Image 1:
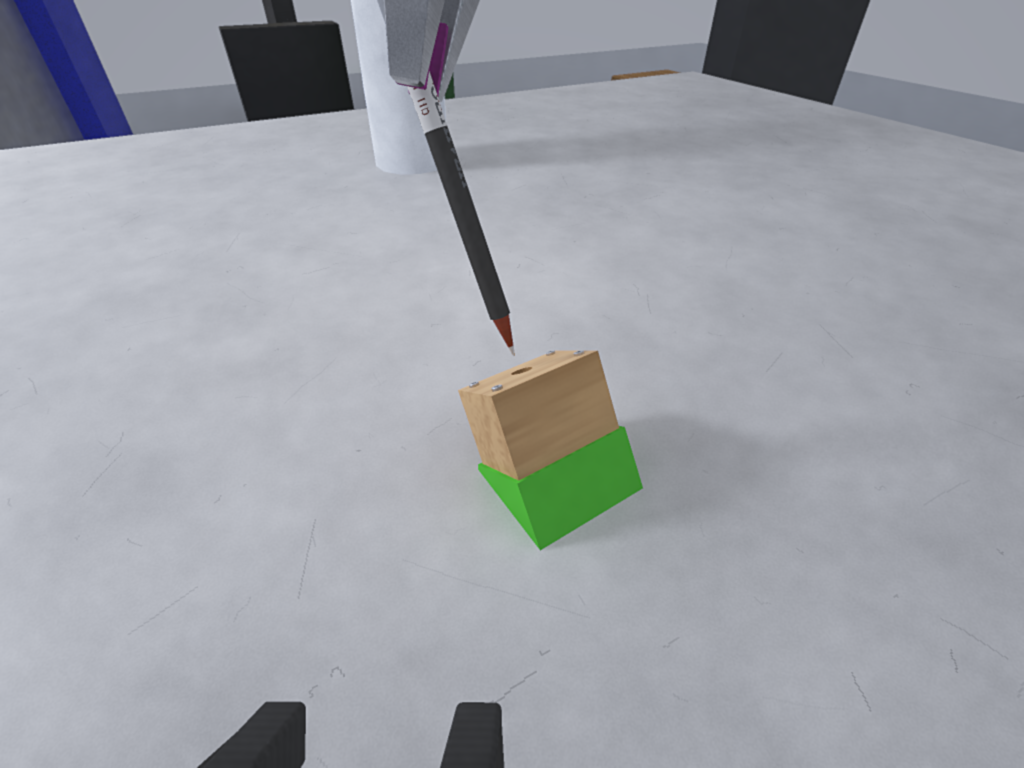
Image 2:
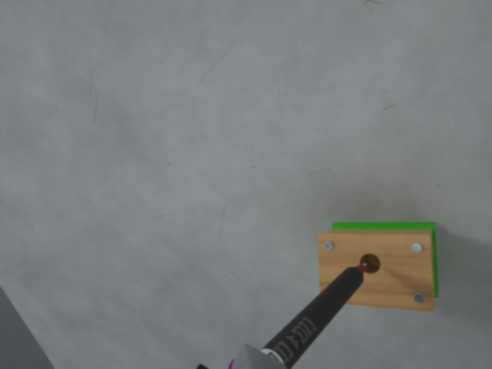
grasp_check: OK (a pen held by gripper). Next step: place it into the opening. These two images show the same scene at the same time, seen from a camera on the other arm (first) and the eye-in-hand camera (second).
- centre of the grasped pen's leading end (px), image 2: (365, 264)
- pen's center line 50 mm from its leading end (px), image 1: (472, 235)
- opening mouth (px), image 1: (521, 370)
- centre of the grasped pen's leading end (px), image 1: (514, 355)
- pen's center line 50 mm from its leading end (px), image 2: (324, 307)
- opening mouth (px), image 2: (370, 263)
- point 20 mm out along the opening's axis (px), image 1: (507, 324)

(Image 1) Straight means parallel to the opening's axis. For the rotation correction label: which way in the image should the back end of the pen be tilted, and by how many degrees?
Right, 2°

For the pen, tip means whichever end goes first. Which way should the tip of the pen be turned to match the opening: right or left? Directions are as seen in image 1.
Left
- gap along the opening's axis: 6.9 mm
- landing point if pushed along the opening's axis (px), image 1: (518, 371)
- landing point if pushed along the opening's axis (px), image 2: (367, 261)

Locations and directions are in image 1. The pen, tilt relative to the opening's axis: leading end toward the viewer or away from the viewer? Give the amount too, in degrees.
away, 10 degrees

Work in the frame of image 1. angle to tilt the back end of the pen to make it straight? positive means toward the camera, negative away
-10°
